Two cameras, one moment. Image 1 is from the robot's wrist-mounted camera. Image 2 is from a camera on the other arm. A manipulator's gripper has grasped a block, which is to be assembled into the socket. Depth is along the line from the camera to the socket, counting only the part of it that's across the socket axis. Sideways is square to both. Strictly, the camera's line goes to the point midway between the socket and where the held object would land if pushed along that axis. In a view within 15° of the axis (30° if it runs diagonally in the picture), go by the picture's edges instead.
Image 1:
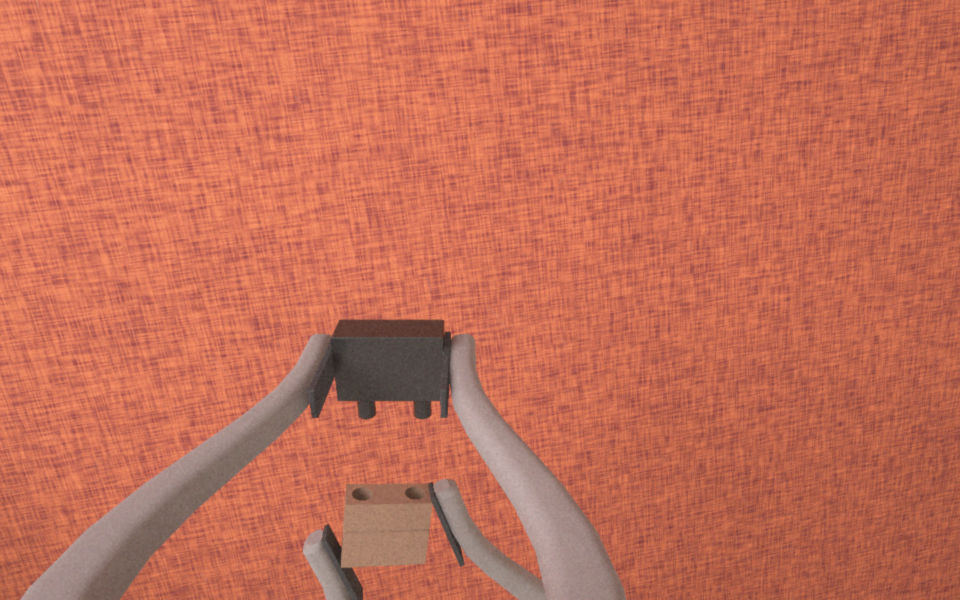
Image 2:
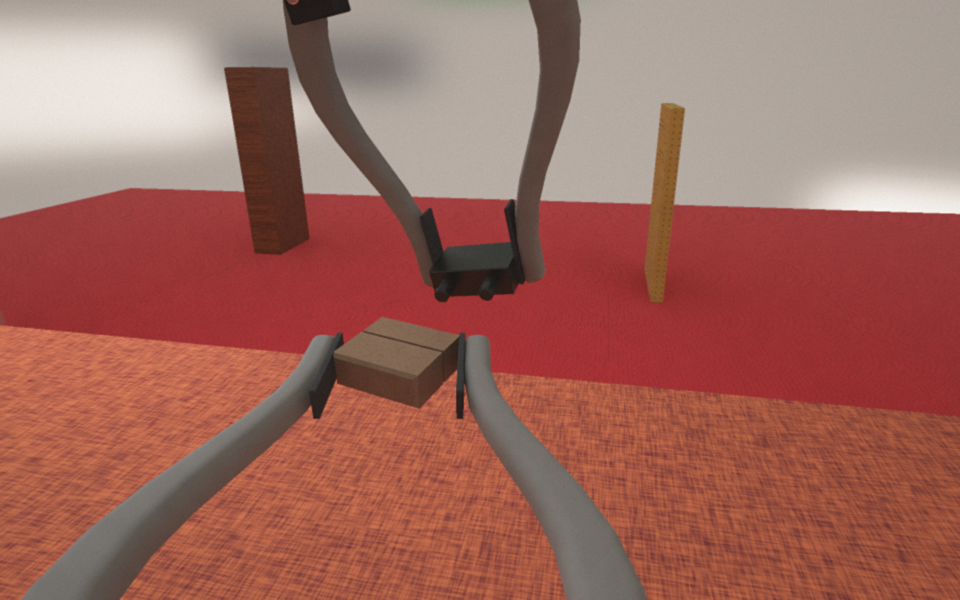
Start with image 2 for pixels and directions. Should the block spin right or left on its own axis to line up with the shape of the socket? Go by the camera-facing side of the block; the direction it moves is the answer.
Right
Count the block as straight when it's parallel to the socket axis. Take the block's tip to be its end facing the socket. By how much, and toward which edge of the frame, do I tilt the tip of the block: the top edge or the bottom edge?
11° toward the top edge
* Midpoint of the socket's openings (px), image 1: (388, 493)
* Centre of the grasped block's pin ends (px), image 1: (395, 415)
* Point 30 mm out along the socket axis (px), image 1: (396, 413)
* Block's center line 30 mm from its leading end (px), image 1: (389, 331)
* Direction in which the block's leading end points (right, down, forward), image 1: [-0.01, 0.91, 0.42]
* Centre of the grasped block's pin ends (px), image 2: (462, 296)
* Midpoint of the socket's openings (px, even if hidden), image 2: (420, 340)
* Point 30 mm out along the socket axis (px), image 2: (463, 303)
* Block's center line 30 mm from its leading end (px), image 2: (485, 257)
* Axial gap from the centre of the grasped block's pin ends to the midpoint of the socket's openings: 30.7 mm
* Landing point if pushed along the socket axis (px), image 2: (418, 333)
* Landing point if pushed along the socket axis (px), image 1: (387, 498)
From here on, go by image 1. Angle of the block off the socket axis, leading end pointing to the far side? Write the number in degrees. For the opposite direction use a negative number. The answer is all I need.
8
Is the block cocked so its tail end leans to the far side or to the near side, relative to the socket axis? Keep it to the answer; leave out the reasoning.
Near side
